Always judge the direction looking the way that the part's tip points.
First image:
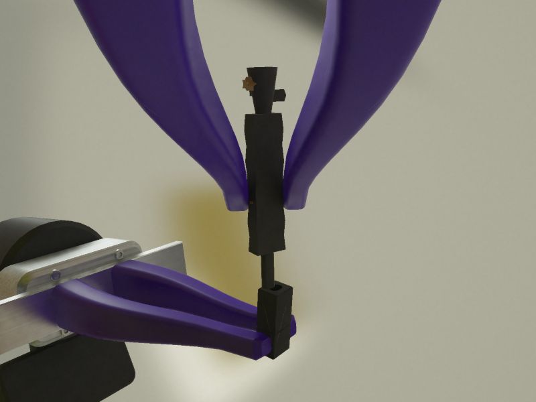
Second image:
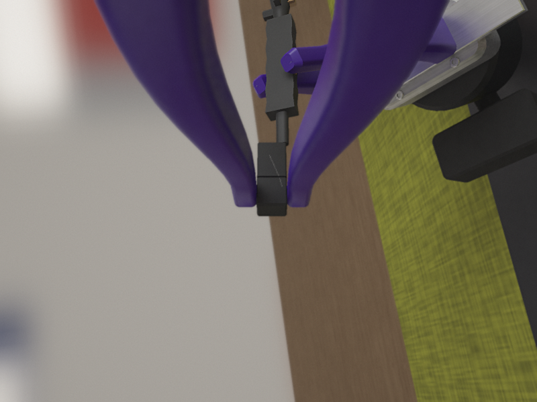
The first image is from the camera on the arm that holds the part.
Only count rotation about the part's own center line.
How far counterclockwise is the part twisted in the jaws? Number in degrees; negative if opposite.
31.6
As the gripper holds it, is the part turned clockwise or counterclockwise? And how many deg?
31.6° counterclockwise
